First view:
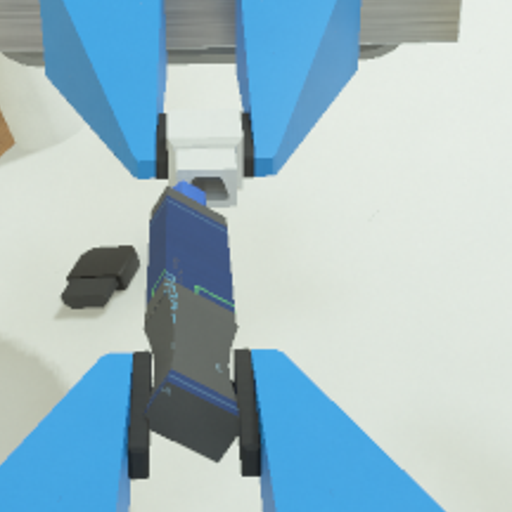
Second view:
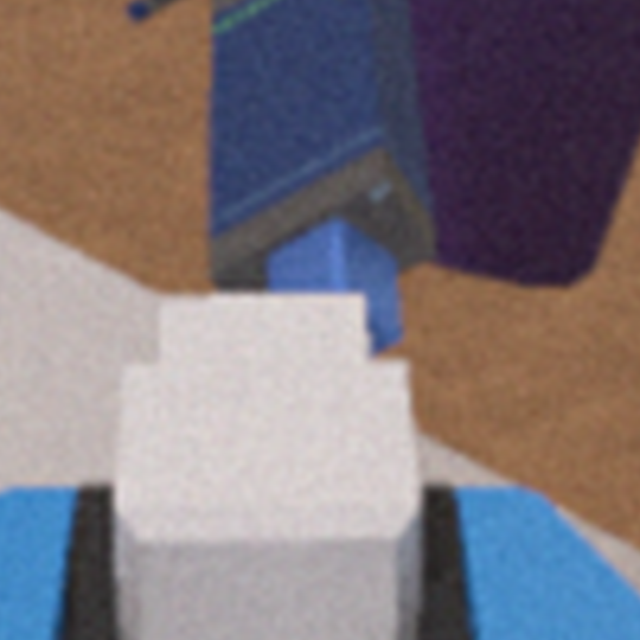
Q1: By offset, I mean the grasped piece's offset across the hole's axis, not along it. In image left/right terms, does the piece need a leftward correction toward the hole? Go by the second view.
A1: Yes

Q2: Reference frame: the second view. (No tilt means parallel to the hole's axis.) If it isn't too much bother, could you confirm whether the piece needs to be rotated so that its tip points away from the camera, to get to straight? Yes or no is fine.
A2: No

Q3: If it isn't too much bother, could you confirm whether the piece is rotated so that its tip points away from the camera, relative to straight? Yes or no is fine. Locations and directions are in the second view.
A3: Yes
